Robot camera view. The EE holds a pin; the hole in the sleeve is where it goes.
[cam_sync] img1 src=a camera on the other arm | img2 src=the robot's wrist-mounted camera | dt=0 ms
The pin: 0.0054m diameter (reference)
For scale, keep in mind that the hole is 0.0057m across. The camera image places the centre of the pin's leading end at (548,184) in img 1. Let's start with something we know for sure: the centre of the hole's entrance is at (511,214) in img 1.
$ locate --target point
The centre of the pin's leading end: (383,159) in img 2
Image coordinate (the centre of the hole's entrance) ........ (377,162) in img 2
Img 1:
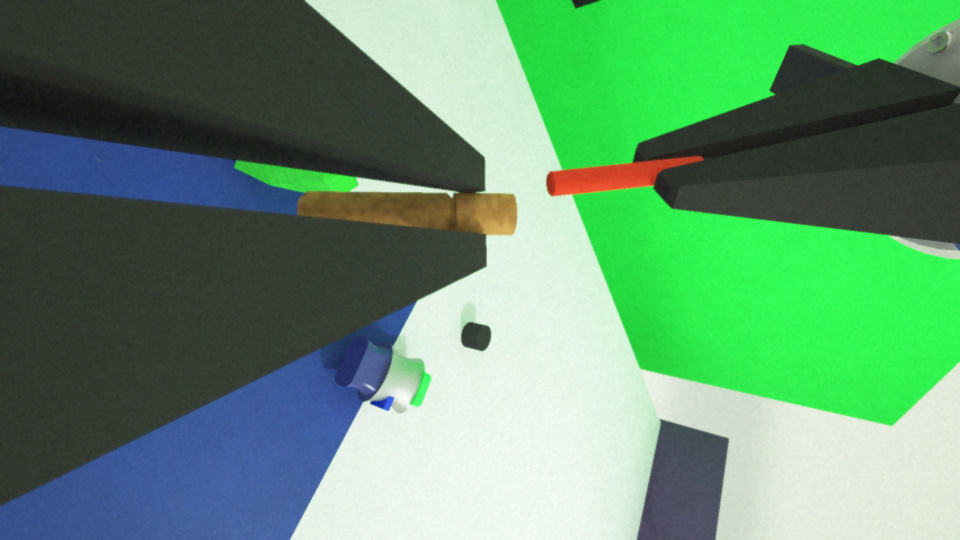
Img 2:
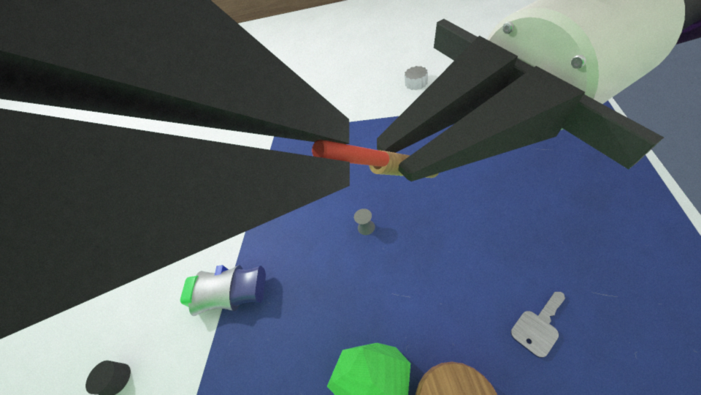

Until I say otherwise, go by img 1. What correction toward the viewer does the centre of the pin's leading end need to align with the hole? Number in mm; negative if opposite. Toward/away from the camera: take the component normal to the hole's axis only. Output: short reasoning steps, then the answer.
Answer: Img 1: leading end at (548,184), hole at (511,214)
Img 2: leading end at (383,159), hole at (377,162)
Let g be the gap along the axis, d the offset away from img 1's camera, and s the offset downward in img 1
s ≈ -6.6 mm
In img 1 it looks 7.9 mm out along the axis: 0.97 g - 0.25 d - 0.01 s = 7.9
In img 2 it looks -1.3 mm across the axis (down is positive): 0.92 d - 0.4 s = -1.3
Solving: g = 7.0 mm, d = -4.3 mm
Answer: -4.3
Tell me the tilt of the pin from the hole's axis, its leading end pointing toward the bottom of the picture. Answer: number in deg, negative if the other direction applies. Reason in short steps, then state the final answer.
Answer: Leading end at (548,184)
20 mm back along its center line: (636,175)
If it were straight, that would be at (634,185)
The difference has a component of 10.5 px toward the top of the picture
At about 4.61 px/mm, that's 10.5 / 4.61 = 2.3 mm
Its back end leans asin(2.3 / 20) = 7° that way, so its leading end points toward the bottom of the picture
Answer: 7
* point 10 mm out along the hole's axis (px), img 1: (554,214)
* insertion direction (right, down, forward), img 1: [-0.98, 0.02, -0.18]
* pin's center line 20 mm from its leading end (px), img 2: (350,154)
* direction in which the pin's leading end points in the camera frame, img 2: [0.59, -0.03, 0.81]
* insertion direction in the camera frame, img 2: [0.68, -0.01, 0.73]
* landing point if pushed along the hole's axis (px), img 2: (394,160)
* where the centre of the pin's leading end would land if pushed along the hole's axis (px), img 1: (517,183)
